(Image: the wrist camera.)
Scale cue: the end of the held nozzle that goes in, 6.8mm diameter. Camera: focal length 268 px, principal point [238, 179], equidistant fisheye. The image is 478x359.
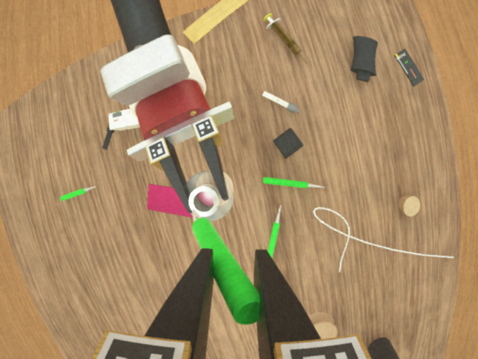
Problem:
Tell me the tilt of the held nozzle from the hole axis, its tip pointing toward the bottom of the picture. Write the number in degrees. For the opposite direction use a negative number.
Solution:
-7.4

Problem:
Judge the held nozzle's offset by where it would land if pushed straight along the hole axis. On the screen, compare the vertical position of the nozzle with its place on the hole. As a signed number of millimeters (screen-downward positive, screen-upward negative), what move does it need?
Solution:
-2.7 mm

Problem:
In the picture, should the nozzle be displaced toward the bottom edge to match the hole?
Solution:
No

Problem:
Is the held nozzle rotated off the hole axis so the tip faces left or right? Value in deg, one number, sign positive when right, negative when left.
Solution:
-16.7

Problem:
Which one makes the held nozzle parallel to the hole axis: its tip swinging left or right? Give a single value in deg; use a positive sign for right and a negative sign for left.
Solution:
+16.7
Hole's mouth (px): [203, 201]
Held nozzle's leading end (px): [192, 210]
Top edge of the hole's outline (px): [203, 191]
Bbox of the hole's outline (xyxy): [193, 191, 214, 212]
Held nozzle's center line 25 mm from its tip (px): [200, 223]
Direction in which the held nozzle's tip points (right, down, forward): [-0.31, -0.17, 0.93]
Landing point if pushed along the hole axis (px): [197, 205]
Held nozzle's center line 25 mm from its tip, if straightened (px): [186, 218]
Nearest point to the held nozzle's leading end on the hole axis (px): [200, 206]
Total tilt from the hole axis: 18.4 deg
